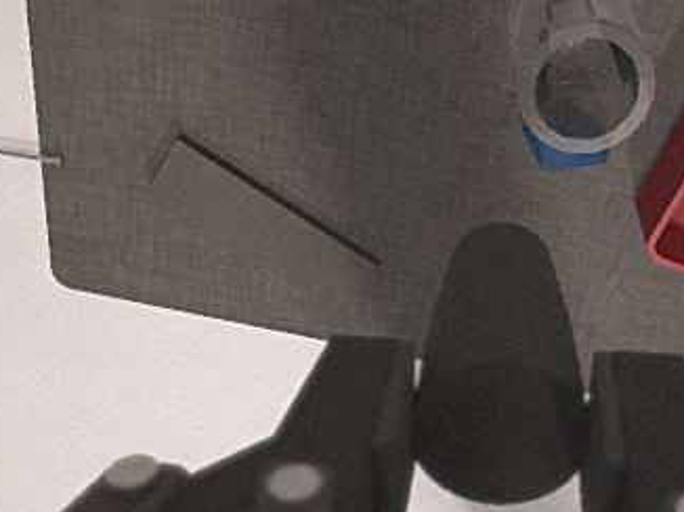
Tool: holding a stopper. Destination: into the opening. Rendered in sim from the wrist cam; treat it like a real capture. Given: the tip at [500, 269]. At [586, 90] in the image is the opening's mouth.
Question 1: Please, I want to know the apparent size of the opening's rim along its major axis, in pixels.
108

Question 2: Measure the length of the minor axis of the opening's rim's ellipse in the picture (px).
98

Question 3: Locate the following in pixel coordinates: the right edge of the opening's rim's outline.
[639, 82]

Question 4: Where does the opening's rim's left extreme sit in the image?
[534, 99]

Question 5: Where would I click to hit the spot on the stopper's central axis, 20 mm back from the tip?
[499, 332]

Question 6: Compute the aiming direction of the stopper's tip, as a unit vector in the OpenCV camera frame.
[0.08, -0.53, 0.84]

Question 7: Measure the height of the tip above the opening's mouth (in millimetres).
51.3

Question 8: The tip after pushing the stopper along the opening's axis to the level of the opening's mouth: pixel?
[500, 140]

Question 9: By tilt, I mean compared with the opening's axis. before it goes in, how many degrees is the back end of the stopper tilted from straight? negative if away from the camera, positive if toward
+5.4°

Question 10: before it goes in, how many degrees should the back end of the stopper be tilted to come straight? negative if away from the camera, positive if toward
-5.4°

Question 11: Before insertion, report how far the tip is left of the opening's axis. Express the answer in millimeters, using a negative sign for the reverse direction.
18.6

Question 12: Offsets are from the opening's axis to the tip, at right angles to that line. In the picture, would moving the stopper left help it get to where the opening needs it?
No

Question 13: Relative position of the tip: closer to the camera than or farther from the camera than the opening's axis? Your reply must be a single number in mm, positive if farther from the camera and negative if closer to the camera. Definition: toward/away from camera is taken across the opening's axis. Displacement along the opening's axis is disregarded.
7.8

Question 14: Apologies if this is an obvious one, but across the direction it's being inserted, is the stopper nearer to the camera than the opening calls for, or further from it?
further
